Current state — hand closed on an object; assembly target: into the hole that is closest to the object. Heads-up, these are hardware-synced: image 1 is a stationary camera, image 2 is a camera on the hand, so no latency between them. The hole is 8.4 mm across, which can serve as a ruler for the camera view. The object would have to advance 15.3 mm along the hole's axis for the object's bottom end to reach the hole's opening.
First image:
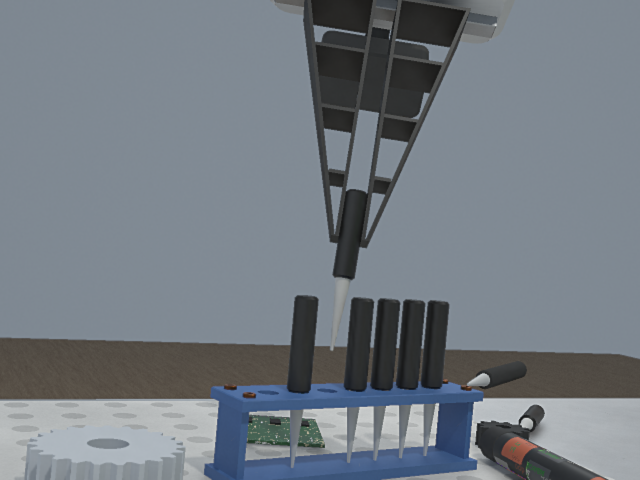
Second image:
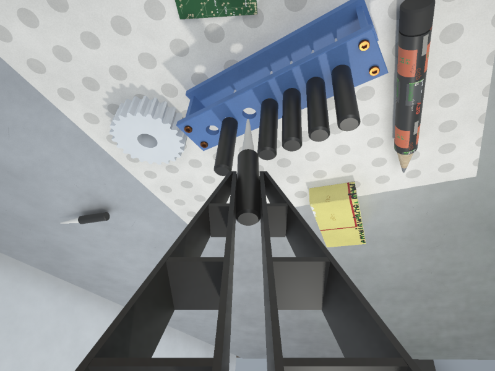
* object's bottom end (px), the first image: x=331, y=350
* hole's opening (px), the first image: x=327, y=390
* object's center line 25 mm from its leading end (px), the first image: x=341, y=291
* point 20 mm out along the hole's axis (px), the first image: x=331, y=341
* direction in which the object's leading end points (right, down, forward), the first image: [-0.16, 0.97, -0.16]
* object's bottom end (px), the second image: x=248, y=119
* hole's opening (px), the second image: x=249, y=113
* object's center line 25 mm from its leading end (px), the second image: x=248, y=148
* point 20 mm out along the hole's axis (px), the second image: x=246, y=138
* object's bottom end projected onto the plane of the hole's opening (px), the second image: x=250, y=101
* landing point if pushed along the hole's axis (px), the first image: x=328, y=386

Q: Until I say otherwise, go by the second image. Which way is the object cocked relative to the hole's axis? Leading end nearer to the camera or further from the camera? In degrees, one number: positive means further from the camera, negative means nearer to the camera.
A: 10

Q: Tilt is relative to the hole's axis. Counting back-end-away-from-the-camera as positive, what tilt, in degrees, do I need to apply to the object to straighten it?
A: 10 degrees

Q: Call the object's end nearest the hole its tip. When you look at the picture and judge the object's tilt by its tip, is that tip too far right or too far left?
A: The tip is too far left.

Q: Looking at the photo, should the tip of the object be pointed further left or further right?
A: It should be pointed further right.

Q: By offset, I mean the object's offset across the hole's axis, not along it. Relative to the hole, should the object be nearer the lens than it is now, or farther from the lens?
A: Farther

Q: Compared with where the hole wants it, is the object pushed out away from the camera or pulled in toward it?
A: Pulled in

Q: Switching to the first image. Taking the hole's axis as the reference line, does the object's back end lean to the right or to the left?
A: right

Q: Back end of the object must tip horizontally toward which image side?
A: Left
